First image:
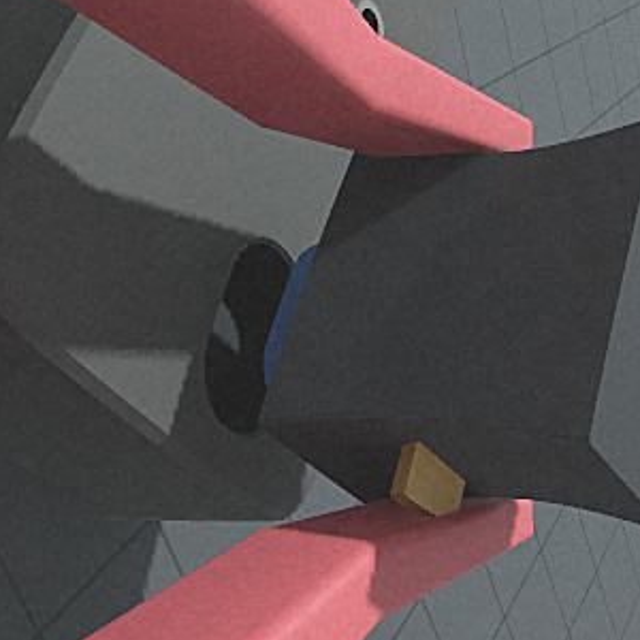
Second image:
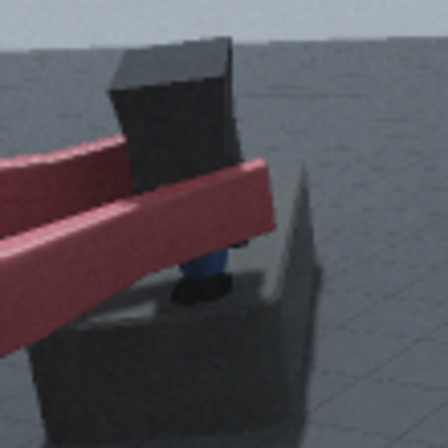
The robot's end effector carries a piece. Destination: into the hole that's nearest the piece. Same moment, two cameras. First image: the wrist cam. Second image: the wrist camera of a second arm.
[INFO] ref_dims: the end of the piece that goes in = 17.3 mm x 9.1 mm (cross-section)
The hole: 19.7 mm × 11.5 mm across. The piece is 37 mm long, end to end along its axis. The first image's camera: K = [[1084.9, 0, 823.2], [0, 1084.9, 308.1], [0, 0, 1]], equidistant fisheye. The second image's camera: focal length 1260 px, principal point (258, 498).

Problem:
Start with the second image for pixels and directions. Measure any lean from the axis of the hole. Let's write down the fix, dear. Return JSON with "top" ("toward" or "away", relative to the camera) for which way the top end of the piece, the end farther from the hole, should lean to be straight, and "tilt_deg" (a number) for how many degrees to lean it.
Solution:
{"top": "away", "tilt_deg": 5.3}

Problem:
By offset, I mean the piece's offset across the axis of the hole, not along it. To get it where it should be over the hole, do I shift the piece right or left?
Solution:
left

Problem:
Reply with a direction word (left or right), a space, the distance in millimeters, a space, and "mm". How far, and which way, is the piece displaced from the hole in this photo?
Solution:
right 1.5 mm

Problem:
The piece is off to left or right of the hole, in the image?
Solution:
Right

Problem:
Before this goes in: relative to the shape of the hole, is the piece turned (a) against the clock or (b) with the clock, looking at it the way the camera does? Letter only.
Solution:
a

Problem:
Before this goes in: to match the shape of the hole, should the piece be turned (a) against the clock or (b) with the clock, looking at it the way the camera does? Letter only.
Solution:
b

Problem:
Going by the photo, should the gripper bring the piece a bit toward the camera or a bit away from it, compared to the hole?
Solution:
A bit toward the camera, 1.2 mm.

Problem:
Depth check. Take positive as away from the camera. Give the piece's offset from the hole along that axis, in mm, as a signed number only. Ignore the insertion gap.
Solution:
+1.2

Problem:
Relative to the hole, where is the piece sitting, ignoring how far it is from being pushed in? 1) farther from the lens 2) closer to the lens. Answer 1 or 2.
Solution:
1

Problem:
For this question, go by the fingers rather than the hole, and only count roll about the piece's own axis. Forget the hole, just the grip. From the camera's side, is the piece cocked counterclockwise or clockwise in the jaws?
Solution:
clockwise

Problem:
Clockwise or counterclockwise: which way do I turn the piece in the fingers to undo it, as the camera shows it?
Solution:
counterclockwise
